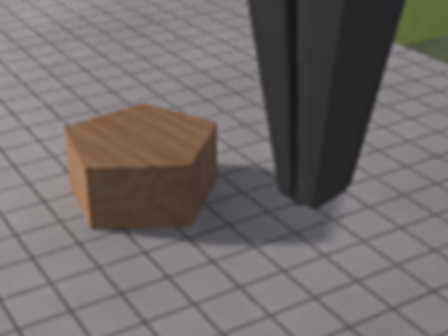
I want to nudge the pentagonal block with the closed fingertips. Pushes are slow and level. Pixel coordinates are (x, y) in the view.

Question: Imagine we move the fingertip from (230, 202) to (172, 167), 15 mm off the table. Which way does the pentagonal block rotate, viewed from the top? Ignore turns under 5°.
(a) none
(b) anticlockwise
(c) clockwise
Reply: a
